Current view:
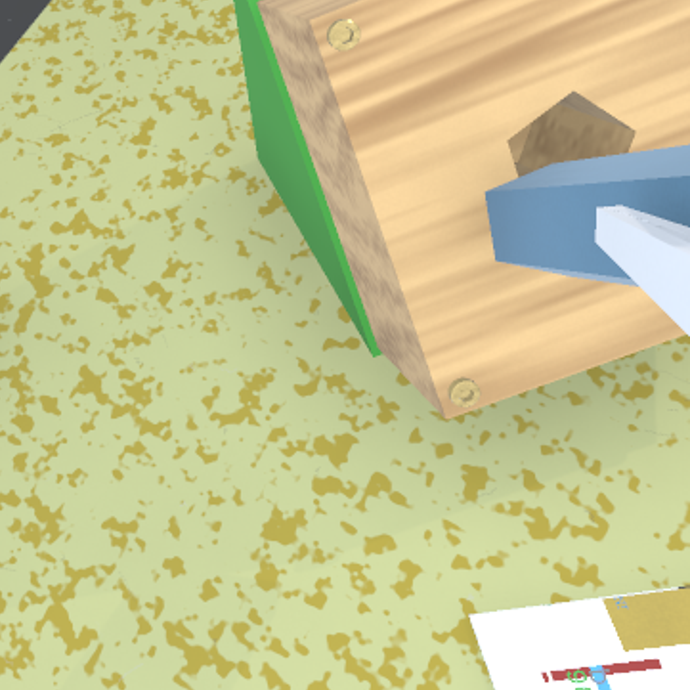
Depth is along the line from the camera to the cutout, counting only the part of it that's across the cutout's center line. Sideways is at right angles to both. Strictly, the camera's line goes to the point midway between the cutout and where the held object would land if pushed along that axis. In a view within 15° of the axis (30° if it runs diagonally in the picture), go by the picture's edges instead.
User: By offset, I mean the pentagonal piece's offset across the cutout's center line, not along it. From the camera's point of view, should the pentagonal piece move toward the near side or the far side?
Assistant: Toward the far side.

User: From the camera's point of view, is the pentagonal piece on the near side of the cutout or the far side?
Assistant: The near side.

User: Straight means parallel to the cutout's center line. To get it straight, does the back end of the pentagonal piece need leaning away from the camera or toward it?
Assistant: Away from the camera

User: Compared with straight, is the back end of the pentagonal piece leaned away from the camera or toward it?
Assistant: Toward the camera

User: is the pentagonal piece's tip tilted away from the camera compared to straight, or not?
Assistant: yes

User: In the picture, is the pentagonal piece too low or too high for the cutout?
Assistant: It's too low in the picture.

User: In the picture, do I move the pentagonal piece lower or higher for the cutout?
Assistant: Move it higher in the picture.

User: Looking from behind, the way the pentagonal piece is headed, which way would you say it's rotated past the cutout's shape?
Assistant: Clockwise.

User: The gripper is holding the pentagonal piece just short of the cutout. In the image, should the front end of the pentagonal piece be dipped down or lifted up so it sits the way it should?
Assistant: up

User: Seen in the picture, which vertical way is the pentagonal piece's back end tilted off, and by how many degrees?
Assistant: Up, 10°

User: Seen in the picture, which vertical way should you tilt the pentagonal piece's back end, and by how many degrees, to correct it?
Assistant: Down, 10°
